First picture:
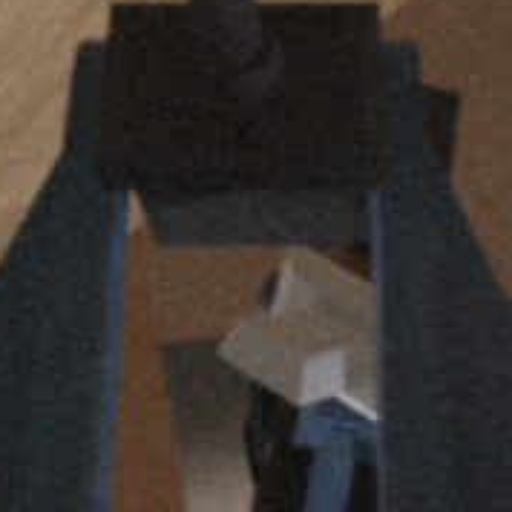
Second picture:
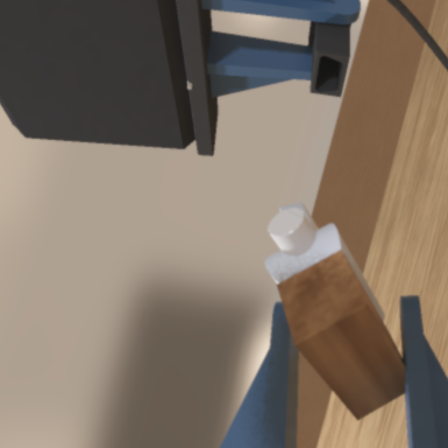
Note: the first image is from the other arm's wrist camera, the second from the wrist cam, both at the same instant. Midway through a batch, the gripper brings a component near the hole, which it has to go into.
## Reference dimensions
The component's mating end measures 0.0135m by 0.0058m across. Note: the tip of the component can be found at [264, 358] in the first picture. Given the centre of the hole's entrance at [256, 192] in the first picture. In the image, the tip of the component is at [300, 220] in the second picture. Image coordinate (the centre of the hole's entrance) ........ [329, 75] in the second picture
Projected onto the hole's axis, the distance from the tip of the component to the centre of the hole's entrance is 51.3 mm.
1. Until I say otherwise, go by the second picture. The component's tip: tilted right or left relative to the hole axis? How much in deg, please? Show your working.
Tip at [300, 220]
30 mm back along its center line: [333, 300]
If it were straight, that would be at [293, 337]
The difference has a component of 37.9 px right
At about 4.67 px/mm, that's 37.9 / 4.67 = 8.1 mm
Its rear end leans asin(8.1 / 30) = 16° that way, so its tip points left
Answer: 16° left
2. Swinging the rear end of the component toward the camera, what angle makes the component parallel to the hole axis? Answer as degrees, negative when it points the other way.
-26
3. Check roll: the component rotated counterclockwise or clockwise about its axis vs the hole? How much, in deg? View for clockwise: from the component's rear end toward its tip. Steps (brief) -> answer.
Across its tip, its midline runs from [291, 226] to [310, 215]
Matched to the hole, that would run from [289, 221] to [311, 219]
So it's rolled about 29° counterclockwise
Answer: 29° counterclockwise
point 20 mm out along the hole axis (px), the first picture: [262, 246]
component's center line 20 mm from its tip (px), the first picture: [333, 343]
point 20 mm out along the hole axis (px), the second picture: [327, 126]
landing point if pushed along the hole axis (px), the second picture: [309, 74]
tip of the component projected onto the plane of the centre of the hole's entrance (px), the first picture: [247, 258]
